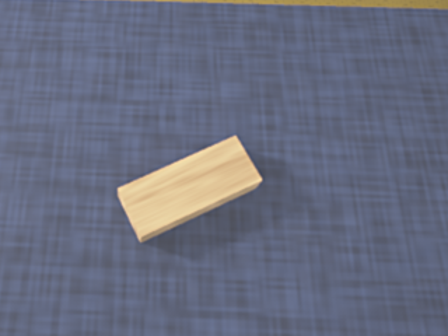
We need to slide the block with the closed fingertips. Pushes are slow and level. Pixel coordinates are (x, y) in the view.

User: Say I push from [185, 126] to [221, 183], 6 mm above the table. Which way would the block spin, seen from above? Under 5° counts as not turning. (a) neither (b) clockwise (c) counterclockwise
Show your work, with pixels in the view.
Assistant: In the view, it goes mostly down.
The center of mass is at [188, 188].
The push's line passes right of the center of mass.
Pushing down, right of the center of mass, turns it clockwise.
Answer: b
